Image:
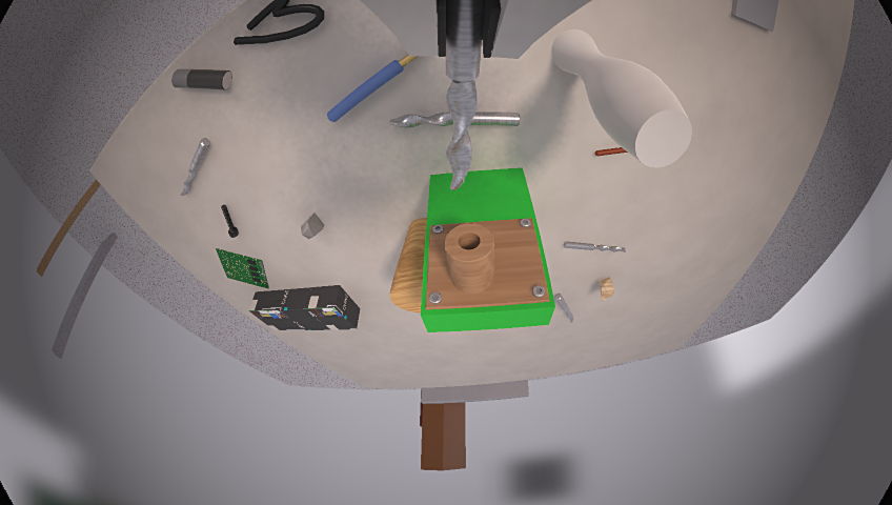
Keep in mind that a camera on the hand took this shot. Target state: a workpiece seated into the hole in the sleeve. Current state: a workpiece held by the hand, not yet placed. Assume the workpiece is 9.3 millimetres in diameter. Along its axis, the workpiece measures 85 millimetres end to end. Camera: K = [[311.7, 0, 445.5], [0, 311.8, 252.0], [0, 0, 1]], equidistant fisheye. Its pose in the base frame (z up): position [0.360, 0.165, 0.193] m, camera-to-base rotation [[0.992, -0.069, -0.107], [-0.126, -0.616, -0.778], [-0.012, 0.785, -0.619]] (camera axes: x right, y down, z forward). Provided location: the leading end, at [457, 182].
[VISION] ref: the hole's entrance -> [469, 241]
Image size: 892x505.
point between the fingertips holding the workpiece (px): [463, 39]
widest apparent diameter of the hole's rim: 22 px
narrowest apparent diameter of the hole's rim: 17 px
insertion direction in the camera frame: [0.13, 0.62, 0.78]
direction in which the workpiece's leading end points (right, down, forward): [0.00, 0.46, 0.89]
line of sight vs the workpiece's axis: 41°
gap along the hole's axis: 0.038 m
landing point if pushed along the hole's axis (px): [465, 244]
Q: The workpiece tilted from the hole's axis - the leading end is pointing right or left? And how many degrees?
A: left, 7°
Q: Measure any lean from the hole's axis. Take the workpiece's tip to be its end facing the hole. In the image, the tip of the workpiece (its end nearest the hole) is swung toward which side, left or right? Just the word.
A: left
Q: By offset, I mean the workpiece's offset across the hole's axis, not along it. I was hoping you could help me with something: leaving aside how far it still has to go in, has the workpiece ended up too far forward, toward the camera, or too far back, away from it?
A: forward
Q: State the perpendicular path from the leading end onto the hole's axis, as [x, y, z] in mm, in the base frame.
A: [1.8, 0.0, -1.8]
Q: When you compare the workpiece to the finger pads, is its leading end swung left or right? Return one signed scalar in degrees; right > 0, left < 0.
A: 0
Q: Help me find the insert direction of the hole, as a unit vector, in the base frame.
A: [0.00, -1.00, 0.00]
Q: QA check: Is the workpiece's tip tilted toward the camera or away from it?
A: The tip is tilted 11° away from the camera.
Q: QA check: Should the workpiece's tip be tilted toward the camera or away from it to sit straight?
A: The tip should be tilted 11° toward the camera.
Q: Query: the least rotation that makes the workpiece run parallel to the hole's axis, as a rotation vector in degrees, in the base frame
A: [-11, 0, 7]
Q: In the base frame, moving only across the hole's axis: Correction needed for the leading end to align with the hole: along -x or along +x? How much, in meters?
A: +x, 0.002 m
